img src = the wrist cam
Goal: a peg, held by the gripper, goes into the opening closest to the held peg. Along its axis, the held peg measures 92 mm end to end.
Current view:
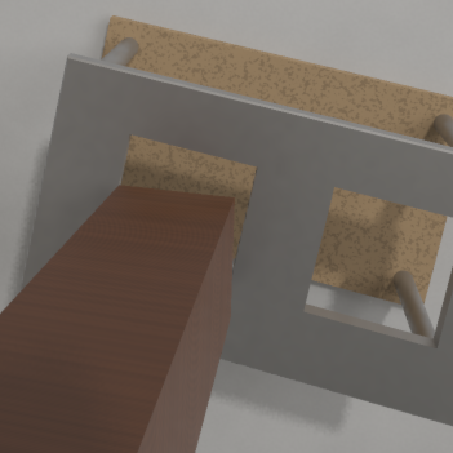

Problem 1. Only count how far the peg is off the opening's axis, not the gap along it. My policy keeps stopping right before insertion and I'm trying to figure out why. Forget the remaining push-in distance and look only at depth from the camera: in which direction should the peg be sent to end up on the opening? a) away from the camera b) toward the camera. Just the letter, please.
b
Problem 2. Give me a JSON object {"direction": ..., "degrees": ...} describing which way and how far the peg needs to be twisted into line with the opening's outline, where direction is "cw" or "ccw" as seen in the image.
{"direction": "cw", "degrees": 11}
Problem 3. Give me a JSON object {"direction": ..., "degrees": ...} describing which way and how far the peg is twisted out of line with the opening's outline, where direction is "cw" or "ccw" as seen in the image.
{"direction": "ccw", "degrees": 11}
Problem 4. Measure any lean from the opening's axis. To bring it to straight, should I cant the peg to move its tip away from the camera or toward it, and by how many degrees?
Tip toward the camera, 3°
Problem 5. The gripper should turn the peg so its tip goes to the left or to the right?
So the tip goes to the left.
